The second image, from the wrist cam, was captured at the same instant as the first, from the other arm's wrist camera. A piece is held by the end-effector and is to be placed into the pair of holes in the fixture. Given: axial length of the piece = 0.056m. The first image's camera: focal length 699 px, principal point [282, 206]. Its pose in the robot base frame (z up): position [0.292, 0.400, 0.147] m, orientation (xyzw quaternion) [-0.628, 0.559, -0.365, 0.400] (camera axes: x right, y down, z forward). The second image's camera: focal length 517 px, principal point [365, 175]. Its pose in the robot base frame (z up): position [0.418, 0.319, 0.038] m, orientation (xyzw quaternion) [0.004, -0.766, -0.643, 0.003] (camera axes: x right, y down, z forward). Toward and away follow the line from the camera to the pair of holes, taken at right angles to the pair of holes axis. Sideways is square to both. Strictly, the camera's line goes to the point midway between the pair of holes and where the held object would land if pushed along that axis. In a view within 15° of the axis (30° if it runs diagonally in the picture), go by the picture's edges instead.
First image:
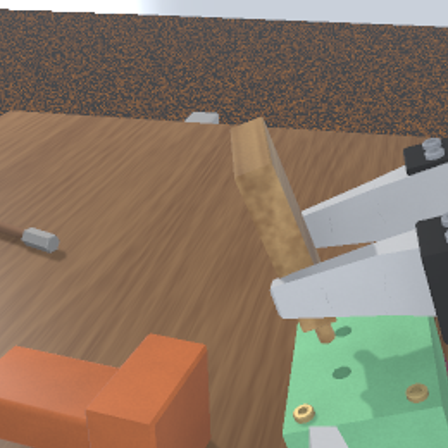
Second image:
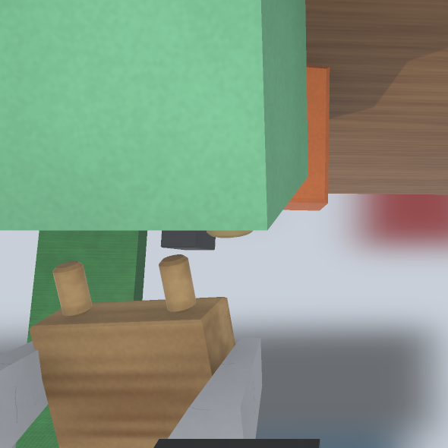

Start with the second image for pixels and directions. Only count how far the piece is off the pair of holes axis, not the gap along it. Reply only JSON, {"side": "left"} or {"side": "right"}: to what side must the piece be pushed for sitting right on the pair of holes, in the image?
{"side": "left"}
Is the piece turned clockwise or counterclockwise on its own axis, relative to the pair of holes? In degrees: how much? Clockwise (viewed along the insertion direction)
Counterclockwise, 9.7 degrees
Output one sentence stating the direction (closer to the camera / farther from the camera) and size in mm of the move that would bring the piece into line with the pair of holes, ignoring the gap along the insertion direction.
Move it 2 mm closer to the camera.
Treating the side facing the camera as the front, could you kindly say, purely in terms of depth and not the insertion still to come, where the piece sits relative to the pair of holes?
Behind it
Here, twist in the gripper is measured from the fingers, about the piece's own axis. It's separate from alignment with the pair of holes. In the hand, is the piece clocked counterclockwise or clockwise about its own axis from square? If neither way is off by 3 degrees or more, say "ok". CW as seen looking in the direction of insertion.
Counterclockwise
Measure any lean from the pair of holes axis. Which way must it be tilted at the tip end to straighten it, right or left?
right
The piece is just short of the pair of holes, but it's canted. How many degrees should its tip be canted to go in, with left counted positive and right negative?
-7.0°
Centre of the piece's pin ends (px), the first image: [322, 317]
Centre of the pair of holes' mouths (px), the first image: [342, 351]
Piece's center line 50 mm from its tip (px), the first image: [258, 166]
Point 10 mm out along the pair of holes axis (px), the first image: [332, 322]
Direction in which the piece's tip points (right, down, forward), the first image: [0.34, 0.82, 0.46]
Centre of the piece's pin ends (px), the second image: [118, 261]
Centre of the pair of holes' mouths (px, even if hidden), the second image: [105, 190]
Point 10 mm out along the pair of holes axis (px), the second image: [110, 251]
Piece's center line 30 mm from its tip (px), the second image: [153, 423]
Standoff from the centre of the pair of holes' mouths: 0.012 m
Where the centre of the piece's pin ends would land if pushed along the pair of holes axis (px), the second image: [113, 187]
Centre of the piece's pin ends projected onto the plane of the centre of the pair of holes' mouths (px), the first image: [334, 352]
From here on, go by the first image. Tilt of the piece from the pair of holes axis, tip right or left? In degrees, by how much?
Right, 3.4 degrees
